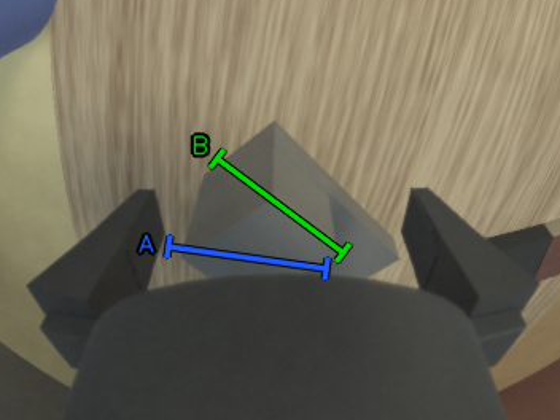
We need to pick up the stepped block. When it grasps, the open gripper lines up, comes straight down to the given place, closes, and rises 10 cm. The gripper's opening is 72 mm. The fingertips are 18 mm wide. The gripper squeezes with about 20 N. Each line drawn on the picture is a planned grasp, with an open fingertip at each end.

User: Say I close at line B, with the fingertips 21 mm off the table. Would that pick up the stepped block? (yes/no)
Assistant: yes
